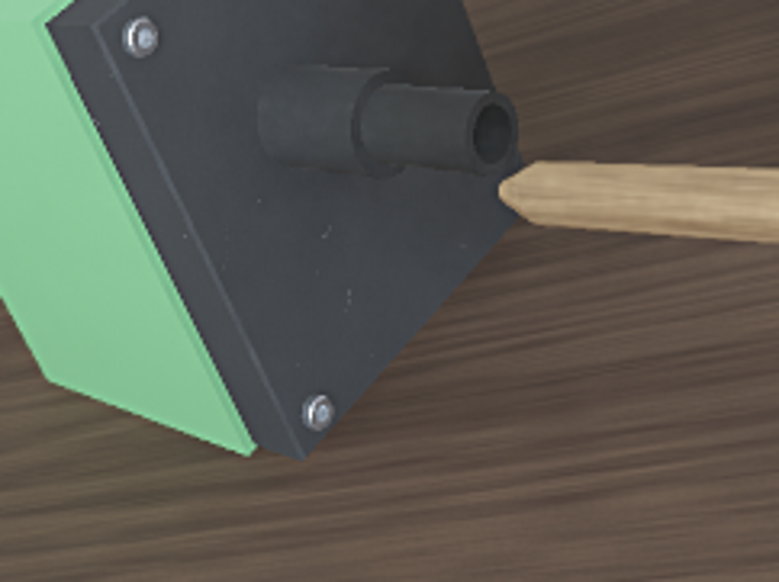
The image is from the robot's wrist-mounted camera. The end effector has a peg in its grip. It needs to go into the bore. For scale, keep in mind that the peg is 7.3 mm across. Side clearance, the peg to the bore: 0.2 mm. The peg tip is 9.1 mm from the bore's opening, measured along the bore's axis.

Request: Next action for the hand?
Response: Swing the peg's rear end 4° toward the bottom of the picture, pivoting on its leading end. Move the peg 6.7 mm toward the top of the picture and 9.8 mm further from the camera. Then push it straight in.
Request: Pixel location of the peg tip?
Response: [505, 191]
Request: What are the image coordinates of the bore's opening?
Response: [492, 133]
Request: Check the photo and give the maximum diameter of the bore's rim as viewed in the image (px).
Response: 61
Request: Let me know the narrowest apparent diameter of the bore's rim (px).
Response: 38
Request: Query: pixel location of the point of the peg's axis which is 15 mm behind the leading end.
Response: [634, 198]
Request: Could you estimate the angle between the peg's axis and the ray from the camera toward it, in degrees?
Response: 56
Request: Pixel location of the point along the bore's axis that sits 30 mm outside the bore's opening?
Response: [748, 157]
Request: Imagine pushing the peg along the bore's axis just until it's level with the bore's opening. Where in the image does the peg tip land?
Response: [437, 182]
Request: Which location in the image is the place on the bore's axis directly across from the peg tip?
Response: [561, 140]
